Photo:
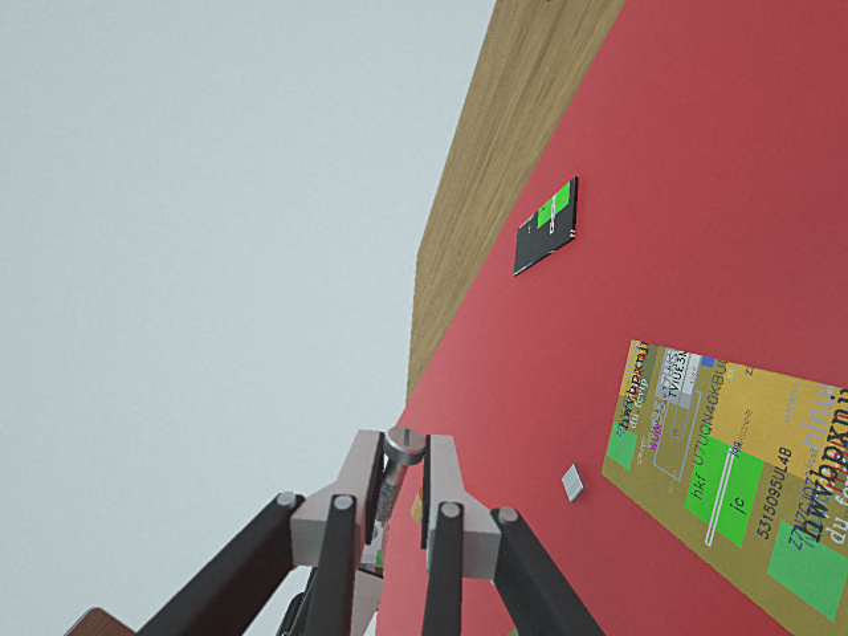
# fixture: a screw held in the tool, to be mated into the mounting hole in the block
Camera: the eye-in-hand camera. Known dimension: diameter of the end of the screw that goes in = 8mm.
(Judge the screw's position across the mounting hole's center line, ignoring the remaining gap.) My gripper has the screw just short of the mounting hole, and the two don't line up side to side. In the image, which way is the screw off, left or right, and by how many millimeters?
Right, 4.7 mm

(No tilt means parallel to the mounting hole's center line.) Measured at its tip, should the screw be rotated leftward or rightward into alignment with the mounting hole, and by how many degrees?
Rightward, 10°

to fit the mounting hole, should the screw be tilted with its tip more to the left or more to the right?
right

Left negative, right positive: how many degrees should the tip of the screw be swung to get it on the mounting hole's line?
10°

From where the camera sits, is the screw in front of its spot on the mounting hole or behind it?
in front

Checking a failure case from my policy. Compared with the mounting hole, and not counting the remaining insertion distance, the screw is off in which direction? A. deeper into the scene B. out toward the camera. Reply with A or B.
B
